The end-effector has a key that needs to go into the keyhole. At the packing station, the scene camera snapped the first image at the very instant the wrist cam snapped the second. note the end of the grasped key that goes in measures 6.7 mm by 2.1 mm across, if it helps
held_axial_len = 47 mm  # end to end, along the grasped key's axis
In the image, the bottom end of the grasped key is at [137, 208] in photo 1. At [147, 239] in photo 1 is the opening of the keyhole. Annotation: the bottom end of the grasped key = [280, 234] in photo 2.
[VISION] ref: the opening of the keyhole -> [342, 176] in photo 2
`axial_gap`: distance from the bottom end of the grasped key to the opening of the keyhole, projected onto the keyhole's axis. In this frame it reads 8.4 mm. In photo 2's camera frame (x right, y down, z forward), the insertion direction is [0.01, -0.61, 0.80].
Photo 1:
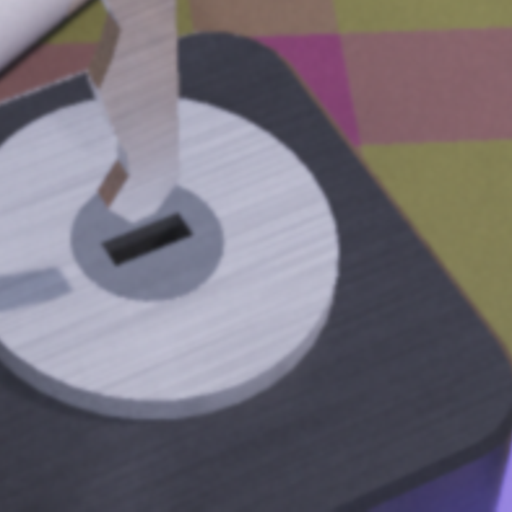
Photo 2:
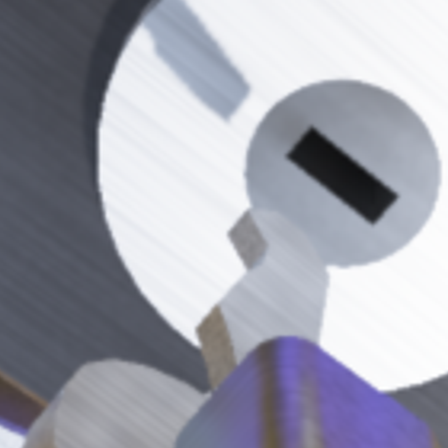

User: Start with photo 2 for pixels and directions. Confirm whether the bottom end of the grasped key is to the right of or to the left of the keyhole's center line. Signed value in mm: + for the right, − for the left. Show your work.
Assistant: Tip at [280, 234], keyhole at [342, 176]
Gap along the axis ≈ 8.4 mm
Pushed straight in, it lands at [286, 180]
Its miss has a component of 56.2 px to the left
Scale that way ≈ 15.6 px/mm
Offset = 56.2 / 15.6 = 3.6 mm
=> -3.6
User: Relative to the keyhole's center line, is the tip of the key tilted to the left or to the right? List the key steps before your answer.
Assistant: Tip at [280, 234]
10 mm back along its center line: [265, 298]
If it were straight, that would be at [272, 308]
The difference has a component of 7.8 px to the left
At about 17.68 px/mm, that's 7.8 / 17.68 = 0.4 mm
Its rear end leans asin(0.4 / 10) = 2° that way, so its tip points to the right
=> right
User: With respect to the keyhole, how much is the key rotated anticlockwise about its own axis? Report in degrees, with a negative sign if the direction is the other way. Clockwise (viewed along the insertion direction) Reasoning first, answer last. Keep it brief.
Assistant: Across its tip, its midline runs from [267, 224] to [293, 245]
Matched to the keyhole, that would run from [267, 224] to [293, 245]
So it's rolled about 0°
=> 0
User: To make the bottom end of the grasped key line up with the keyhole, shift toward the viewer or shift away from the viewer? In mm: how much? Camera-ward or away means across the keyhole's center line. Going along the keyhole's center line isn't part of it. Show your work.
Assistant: Photo 2: tip at [280, 234], keyhole at [342, 176]
Photo 1: tip at [137, 208], keyhole at [147, 239]
Let g be the gap along the axis, d the offset away from photo 2's camera, and s the offset to the right in photo 2
s ≈ -3.6 mm
In photo 2 it looks 3.6 mm out along the axis: 0.38 g + 0.92 d + 0.03 s = 3.6
In photo 1 it looks 2.4 mm out along the axis: 0.61 g - 0.32 d + 0.72 s = 2.4
Solving: g = 8.5 mm, d = 0.5 mm
=> toward, 0.5 mm
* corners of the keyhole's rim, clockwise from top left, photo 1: [100, 243], [178, 212], [194, 235], [115, 267]
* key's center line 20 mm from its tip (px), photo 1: [129, 41]
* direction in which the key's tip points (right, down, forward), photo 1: [0.04, 0.73, 0.69]
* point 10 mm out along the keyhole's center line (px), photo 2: [339, 242]
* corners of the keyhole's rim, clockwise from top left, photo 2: [311, 124], [400, 195], [373, 226], [284, 156]
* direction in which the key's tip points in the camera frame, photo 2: [0.05, -0.56, 0.83]
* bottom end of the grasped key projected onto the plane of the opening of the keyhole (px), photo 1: [133, 273]
